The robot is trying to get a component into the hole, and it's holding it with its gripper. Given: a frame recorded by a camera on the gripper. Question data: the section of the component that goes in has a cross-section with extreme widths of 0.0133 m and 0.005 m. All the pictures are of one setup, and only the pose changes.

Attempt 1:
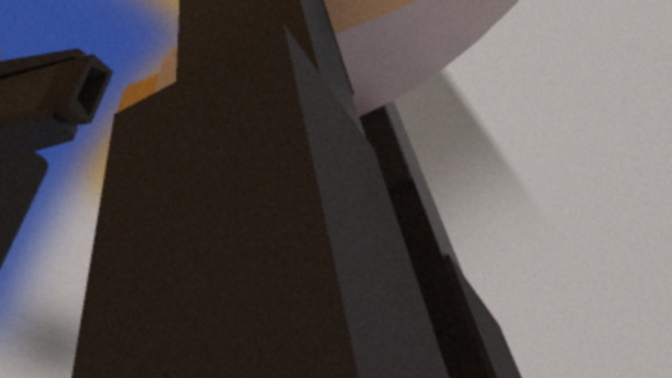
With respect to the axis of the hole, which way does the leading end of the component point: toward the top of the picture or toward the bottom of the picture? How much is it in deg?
9° down
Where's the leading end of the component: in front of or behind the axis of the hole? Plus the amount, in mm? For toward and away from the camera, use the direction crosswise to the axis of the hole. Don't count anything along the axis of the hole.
8.0 mm in front
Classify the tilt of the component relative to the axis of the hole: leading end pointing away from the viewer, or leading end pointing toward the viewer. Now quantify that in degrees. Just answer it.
11° toward
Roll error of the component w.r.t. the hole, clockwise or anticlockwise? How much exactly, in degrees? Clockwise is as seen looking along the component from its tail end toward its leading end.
6° clockwise

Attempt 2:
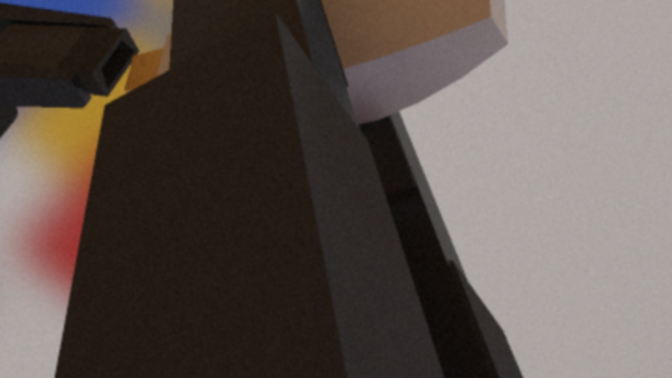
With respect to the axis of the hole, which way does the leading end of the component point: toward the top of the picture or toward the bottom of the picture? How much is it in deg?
13° down
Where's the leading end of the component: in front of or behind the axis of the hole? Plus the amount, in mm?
2.6 mm in front
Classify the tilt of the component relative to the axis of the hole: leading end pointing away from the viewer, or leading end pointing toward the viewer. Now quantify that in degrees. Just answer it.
6° away
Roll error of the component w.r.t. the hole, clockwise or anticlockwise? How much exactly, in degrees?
15° anticlockwise
